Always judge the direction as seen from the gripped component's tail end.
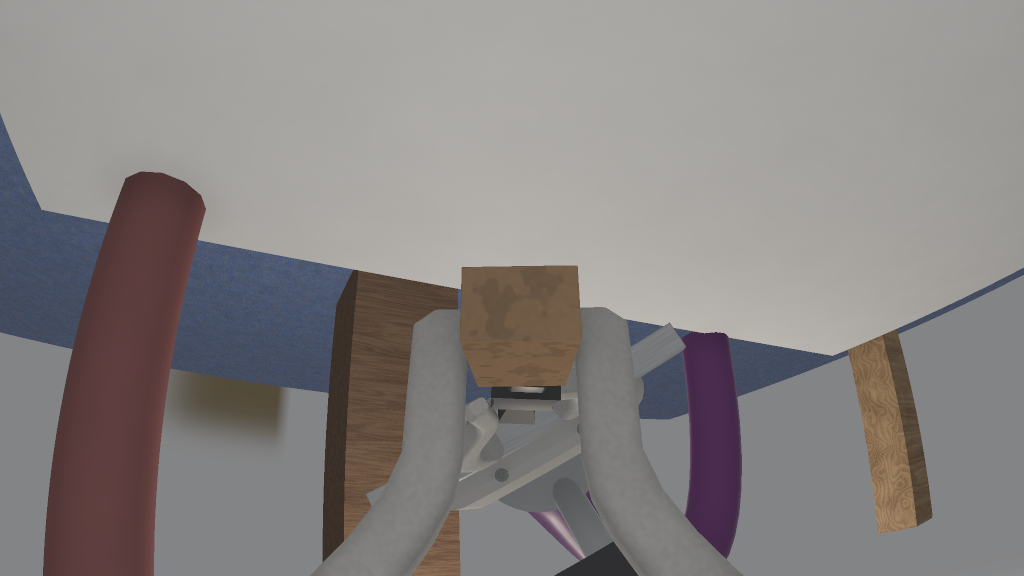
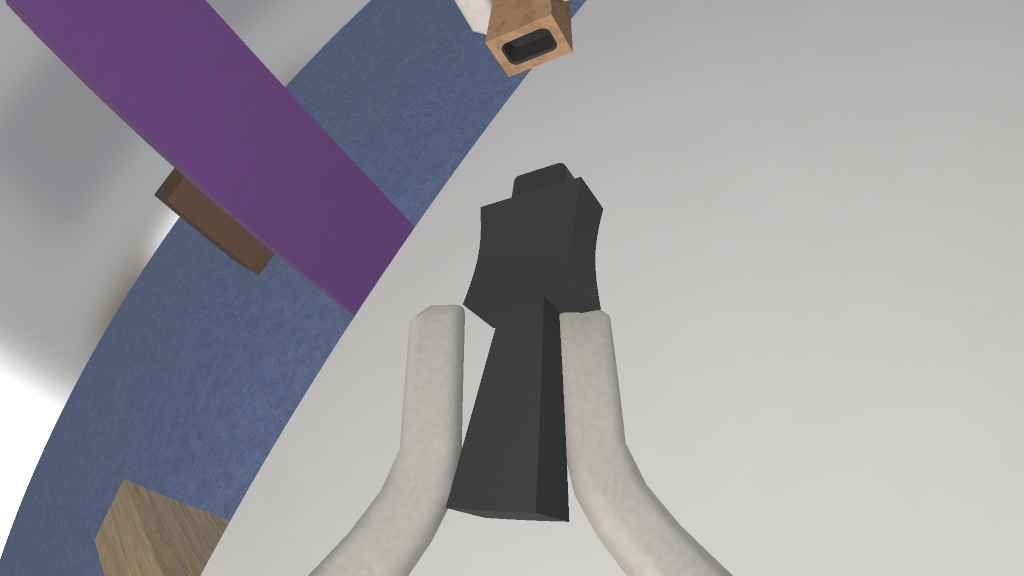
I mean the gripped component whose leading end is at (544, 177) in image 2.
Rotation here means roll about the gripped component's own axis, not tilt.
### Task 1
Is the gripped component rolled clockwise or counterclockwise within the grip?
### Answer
Counterclockwise
